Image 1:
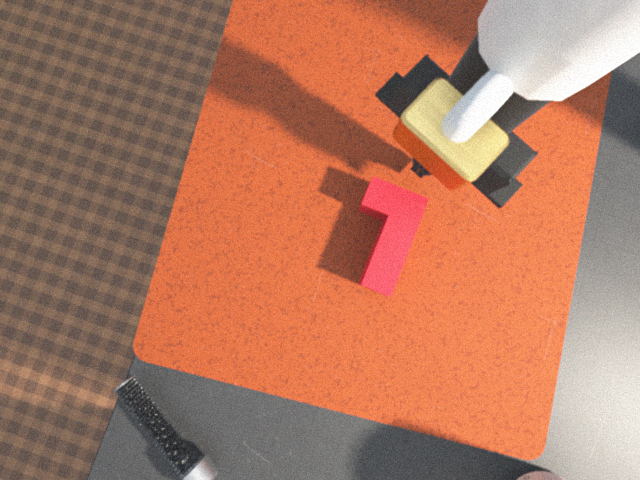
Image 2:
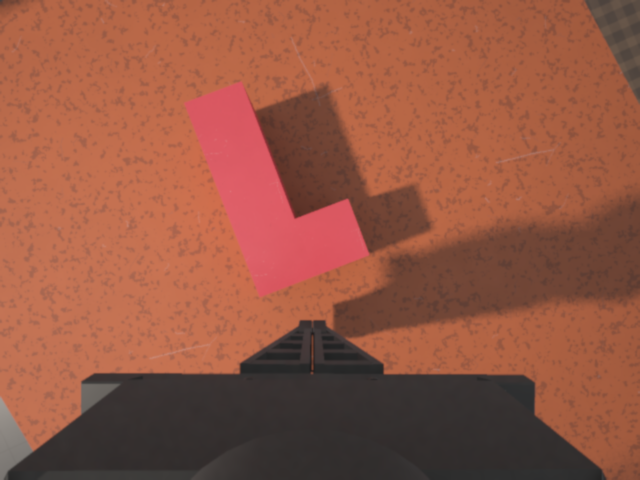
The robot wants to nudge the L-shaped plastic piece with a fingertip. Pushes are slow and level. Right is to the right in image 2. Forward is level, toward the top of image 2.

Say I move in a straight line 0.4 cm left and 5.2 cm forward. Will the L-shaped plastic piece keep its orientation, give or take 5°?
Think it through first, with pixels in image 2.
The push goes from [312, 338] to [304, 234].
In image 2, it goes mostly up.
The center of mass is at [273, 203].
The push's line passes right of the center of mass.
Pushing up, right of the center of mass, turns it counterclockwise.
Answer: No.
